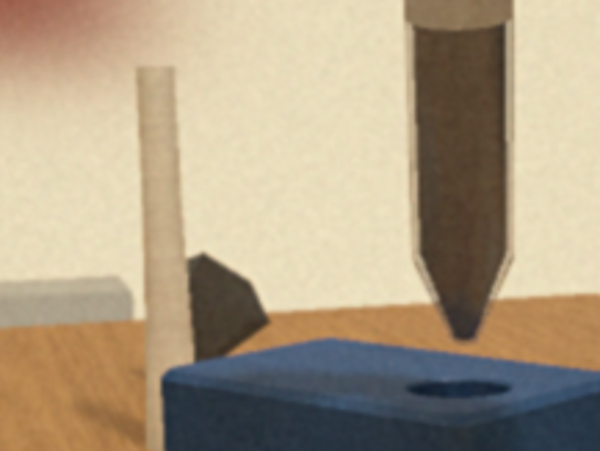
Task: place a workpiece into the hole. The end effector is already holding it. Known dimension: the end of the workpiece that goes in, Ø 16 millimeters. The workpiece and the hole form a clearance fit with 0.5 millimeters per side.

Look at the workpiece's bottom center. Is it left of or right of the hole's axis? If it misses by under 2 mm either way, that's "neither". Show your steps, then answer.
Bottom at [464, 340], hole at [459, 387]
Gap along the axis ≈ 8.4 mm
Pushed straight in, it lands at [465, 392]
Its miss has a component of 5.9 px right
Scale that way ≈ 6.2 px/mm
Offset = 5.9 / 6.2 = 1.0 mm
=> neither
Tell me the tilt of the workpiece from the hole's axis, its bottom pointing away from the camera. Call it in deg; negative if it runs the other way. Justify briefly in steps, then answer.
If it were straight, the workpiece would be seen about 81° from end-on
It's seen about 66° from end-on
Its back end leans 81 - 66 = 15° toward the camera, so its bottom points away from the camera
=> 15
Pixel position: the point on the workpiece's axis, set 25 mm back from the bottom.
[462, 190]
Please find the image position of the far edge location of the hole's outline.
[459, 377]
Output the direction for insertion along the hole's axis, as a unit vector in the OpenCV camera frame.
[0.02, 0.98, 0.21]
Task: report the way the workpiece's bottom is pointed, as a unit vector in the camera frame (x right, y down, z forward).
[0.03, 0.89, 0.45]
